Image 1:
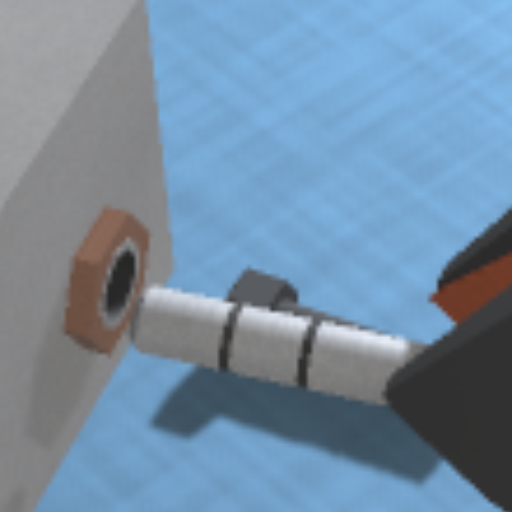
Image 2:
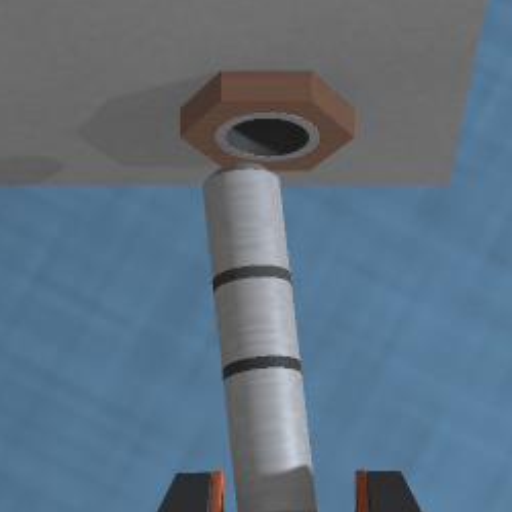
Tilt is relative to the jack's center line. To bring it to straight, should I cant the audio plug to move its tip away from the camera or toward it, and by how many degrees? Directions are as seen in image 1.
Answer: Tip away from the camera, 7°

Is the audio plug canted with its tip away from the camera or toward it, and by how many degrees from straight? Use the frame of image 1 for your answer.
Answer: Tip toward the camera, 7°

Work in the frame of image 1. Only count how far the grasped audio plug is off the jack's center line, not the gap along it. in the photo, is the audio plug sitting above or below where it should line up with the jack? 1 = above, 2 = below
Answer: 2

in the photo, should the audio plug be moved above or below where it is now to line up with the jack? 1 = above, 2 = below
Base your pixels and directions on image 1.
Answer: 1

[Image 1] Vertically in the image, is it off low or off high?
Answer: Low

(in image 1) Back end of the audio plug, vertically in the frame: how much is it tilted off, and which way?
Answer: 2°, up

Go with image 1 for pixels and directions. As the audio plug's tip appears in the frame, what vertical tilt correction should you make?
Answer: Tip tilted up

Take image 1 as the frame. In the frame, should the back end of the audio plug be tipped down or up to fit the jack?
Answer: down
